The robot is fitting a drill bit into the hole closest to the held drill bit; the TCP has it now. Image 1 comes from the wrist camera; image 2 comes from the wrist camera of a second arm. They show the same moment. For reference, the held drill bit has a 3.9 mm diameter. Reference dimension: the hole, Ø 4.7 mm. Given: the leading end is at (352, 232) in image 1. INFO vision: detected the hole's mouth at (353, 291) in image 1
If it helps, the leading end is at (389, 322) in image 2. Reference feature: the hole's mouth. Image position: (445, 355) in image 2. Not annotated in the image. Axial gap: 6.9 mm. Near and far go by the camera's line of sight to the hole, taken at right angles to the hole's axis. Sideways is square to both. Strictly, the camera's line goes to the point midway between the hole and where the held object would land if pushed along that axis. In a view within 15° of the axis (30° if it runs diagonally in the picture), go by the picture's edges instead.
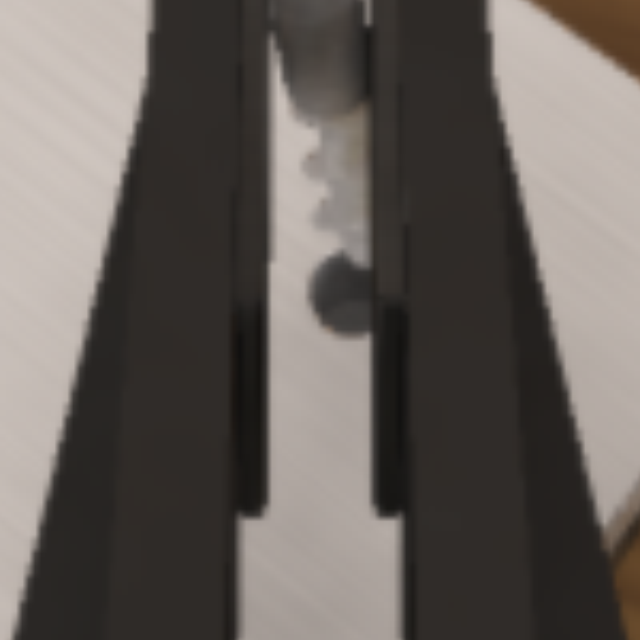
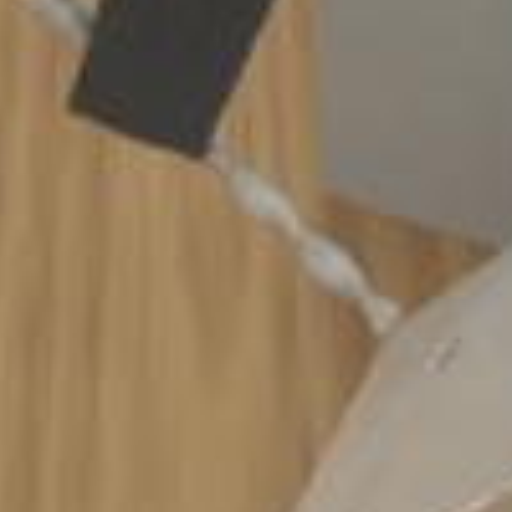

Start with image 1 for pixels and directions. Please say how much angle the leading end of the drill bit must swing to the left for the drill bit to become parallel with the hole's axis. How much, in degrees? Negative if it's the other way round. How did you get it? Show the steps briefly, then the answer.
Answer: Leading end at (352, 232)
30 mm back along its center line: (326, 66)
If it were straight, that would be at (342, 66)
The difference has a component of 16.6 px to the left
At about 22.83 px/mm, that's 16.6 / 22.83 = 0.7 mm
Its back end leans asin(0.7 / 30) = 1° that way, so its leading end points to the right
So: 1

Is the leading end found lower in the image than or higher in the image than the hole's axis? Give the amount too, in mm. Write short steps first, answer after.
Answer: Leading end at (352, 232), hole at (353, 291)
Gap along the axis ≈ 6.9 mm
Pushed straight in, it lands at (354, 263)
Its miss has a component of 28.5 px toward the top of the picture
Scale that way ≈ 18.6 px/mm
Offset = 28.5 / 18.6 = 1.5 mm
So: higher, 1.5 mm
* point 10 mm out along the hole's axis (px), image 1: (351, 247)
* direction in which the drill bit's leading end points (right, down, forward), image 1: [0.05, 0.42, 0.90]
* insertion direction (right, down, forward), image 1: [0.02, 0.42, 0.91]
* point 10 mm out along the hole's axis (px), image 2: (379, 292)
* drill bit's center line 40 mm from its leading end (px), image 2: (110, 59)
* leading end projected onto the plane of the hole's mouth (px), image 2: (435, 365)
